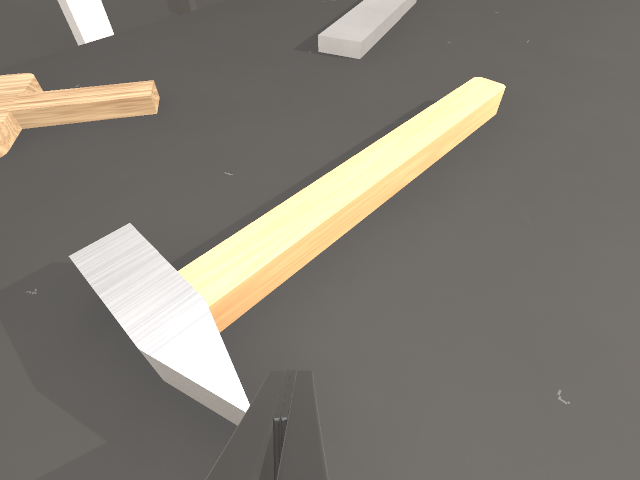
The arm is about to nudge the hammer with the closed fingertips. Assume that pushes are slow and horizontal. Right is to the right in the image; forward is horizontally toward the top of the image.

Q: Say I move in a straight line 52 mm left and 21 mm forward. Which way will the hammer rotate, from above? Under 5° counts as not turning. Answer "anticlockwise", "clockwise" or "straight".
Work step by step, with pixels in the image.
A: The push goes from (291, 393) to (156, 338).
In the image, it goes mostly left.
The center of mass is at (202, 287).
The push's line passes below the center of mass.
Pushing left, below the center of mass, turns it clockwise.
Answer: clockwise

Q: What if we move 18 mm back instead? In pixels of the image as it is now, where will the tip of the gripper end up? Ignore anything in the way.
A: (288, 452)
